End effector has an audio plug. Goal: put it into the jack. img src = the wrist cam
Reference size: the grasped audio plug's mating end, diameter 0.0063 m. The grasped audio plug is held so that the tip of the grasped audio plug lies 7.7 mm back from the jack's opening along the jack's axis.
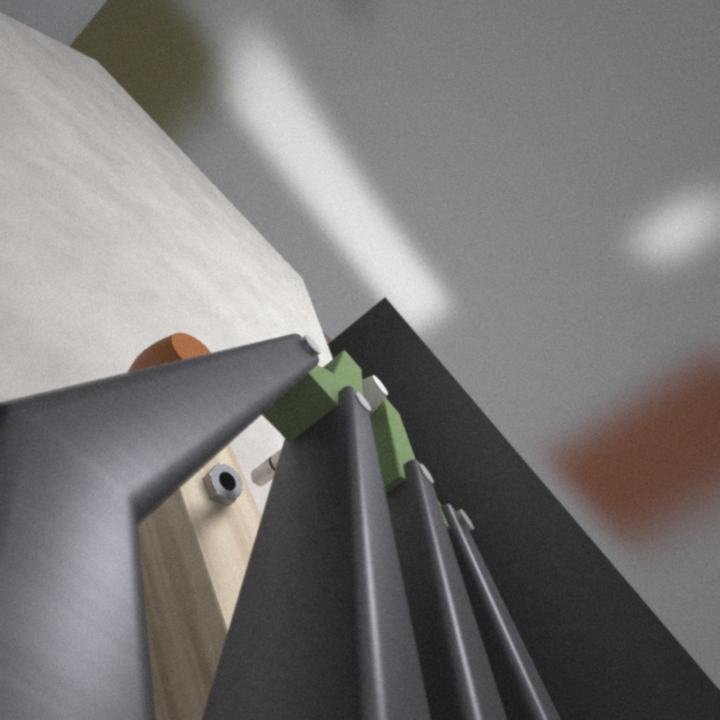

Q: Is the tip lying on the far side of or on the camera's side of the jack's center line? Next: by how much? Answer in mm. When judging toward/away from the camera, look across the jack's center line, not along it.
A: 1.9 mm to the far side
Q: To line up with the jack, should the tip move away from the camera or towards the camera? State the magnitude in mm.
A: 1.9 mm towards
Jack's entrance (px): [227, 481]
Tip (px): [256, 479]
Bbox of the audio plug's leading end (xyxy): [251, 473, 261, 485]
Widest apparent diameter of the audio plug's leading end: 13 px
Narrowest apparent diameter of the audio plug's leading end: 8 px
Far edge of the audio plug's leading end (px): [259, 476]
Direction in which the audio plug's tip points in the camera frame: [-0.77, 0.61, 0.17]
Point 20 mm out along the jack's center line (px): [270, 447]
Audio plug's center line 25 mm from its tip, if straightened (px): [311, 436]
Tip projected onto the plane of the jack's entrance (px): [239, 491]
